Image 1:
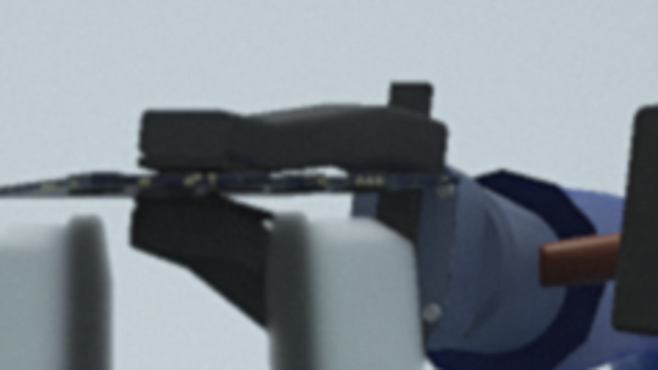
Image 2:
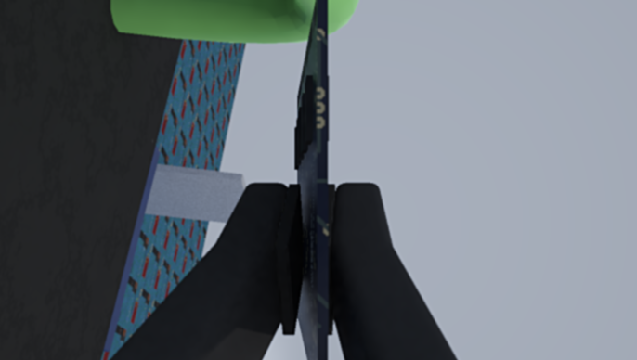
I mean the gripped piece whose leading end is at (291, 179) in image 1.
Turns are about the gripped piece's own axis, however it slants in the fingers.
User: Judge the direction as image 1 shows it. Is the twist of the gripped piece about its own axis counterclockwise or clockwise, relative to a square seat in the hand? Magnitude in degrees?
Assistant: 9° counterclockwise

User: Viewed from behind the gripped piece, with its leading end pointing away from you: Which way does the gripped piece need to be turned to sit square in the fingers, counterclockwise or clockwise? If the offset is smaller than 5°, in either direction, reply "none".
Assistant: Counterclockwise

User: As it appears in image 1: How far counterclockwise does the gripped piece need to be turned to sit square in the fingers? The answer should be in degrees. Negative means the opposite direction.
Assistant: -9
